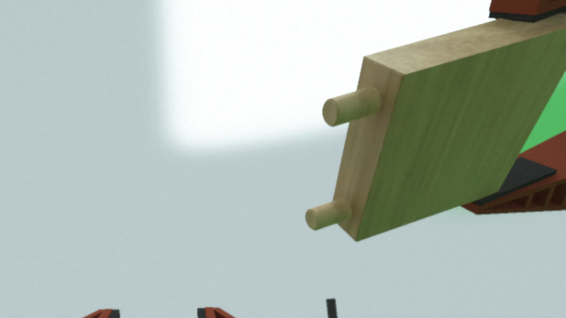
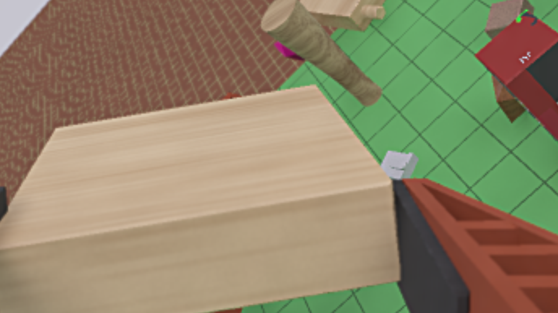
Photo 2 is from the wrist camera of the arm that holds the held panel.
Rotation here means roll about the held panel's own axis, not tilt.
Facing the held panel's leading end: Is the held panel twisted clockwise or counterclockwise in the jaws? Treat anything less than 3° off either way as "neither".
clockwise
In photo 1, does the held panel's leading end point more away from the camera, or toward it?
toward
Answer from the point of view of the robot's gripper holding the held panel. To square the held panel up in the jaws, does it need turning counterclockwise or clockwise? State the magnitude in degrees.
7° clockwise
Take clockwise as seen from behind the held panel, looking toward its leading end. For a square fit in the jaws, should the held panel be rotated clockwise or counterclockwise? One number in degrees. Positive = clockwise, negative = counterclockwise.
7
